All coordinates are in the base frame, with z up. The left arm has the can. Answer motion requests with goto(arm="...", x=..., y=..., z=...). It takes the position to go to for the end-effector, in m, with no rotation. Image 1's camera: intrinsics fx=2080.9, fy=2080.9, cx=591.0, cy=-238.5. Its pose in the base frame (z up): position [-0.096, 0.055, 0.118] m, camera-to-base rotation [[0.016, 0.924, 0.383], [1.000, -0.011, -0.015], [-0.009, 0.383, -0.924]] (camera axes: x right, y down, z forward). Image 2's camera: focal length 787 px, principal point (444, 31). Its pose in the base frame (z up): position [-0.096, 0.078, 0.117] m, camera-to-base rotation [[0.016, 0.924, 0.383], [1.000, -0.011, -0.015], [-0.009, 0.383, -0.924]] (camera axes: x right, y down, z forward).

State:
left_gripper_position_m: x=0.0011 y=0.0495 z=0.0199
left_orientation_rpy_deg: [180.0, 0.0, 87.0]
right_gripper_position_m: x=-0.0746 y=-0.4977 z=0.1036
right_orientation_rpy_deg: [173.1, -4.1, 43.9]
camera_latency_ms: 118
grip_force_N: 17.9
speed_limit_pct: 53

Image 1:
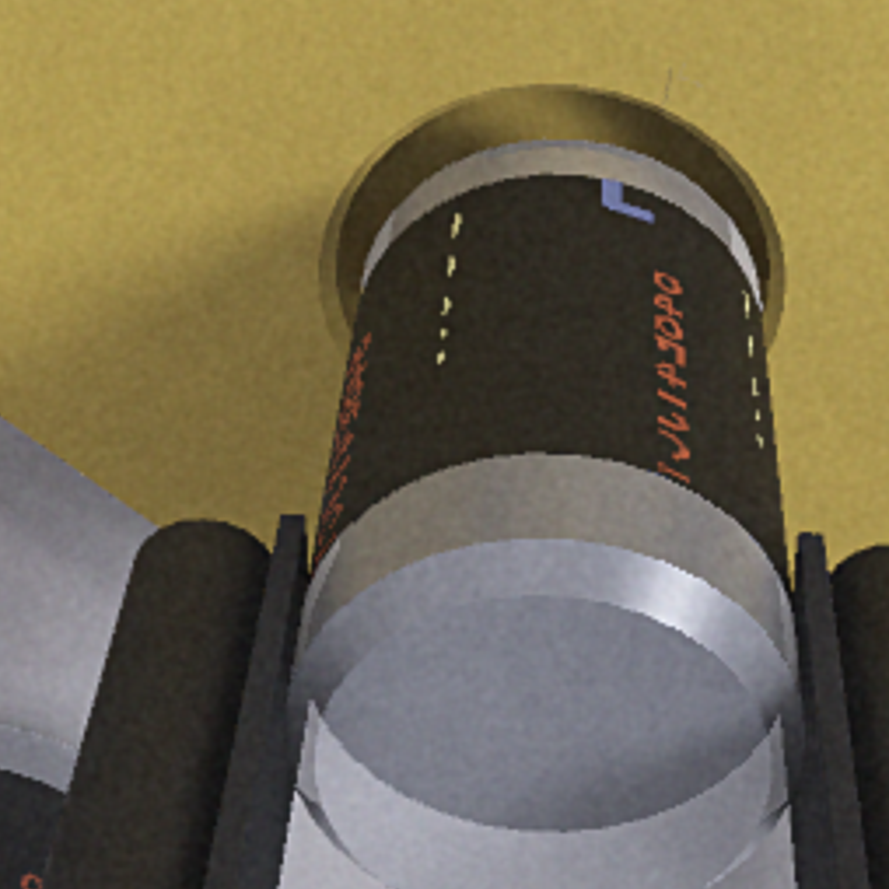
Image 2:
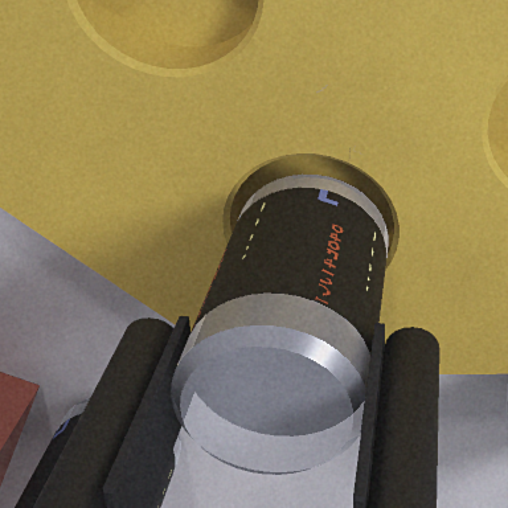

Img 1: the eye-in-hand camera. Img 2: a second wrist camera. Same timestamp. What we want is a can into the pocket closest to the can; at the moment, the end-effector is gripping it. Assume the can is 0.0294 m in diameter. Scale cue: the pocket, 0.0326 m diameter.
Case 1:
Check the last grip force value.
17.9 N
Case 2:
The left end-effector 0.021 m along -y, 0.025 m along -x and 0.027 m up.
goto(arm="left", x=-0.0239, y=0.0285, z=0.0469)
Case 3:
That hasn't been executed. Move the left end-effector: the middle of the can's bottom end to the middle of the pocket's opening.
goto(arm="left", x=0.0006, y=0.0489, z=0.0197)
